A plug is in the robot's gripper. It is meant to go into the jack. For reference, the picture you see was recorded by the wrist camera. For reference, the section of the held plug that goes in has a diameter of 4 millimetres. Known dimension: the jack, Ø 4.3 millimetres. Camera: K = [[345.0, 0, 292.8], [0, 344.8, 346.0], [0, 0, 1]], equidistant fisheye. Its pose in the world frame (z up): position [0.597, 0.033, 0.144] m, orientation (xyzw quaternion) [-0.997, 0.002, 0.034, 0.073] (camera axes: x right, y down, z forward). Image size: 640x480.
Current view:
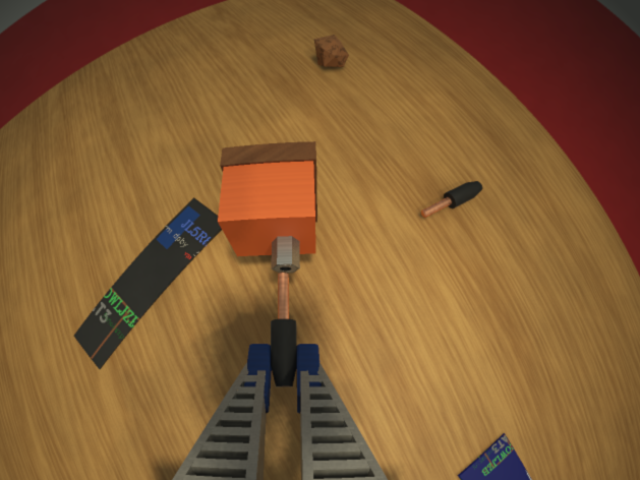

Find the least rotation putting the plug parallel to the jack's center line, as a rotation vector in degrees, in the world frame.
[1, 0, -1]
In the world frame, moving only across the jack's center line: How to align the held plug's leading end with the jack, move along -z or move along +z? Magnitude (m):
0.000 m
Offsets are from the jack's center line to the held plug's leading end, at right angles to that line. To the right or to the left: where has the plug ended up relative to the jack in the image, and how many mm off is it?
To the left, 1 mm
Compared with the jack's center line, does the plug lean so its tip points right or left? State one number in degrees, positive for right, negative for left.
-1
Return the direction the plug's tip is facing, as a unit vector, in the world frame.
[-0.02, 1.00, -0.02]
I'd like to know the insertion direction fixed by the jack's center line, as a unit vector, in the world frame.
[0.00, 1.00, 0.00]
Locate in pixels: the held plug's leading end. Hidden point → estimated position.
[283, 273]
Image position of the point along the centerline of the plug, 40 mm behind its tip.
[284, 385]
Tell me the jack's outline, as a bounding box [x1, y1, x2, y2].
[279, 266, 291, 270]
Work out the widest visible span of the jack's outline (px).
12 px
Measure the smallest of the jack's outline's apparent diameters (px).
4 px
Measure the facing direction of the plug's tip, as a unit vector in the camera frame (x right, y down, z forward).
[-0.02, -0.99, 0.17]
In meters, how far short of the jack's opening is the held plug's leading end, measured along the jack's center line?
0.002 m
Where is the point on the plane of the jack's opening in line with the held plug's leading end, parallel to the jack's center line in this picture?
[283, 268]
